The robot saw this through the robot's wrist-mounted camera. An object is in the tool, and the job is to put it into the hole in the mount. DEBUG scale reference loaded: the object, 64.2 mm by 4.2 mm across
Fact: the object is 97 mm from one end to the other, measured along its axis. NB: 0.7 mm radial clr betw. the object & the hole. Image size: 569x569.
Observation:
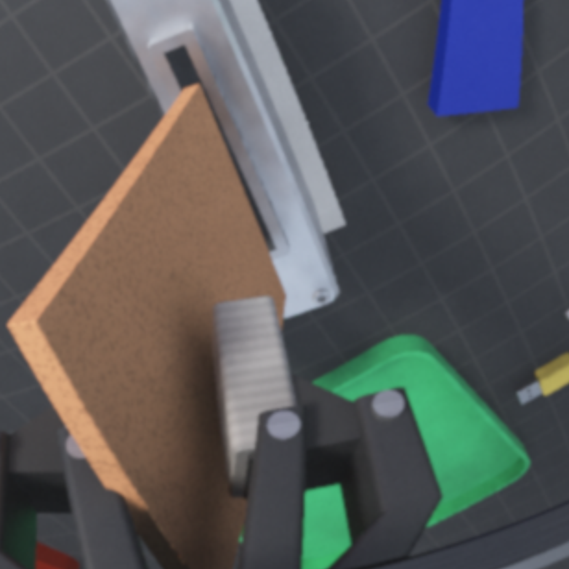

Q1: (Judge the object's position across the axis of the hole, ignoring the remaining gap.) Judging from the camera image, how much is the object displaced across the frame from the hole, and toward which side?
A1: 2.7 mm toward the right
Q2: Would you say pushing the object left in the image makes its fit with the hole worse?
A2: No
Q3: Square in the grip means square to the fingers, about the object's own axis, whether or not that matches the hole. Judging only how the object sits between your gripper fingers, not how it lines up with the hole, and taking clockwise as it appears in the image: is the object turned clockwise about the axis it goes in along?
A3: No
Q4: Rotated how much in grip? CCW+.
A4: +18°
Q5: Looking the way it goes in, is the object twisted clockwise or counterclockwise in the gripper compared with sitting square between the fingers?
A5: It's twisted counterclockwise in the gripper.
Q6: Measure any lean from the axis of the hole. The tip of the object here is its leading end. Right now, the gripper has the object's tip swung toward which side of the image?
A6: Right
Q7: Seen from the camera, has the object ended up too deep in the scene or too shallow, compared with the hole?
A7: Too deep
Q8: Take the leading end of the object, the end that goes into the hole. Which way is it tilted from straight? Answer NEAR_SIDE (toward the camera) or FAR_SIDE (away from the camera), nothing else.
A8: FAR_SIDE
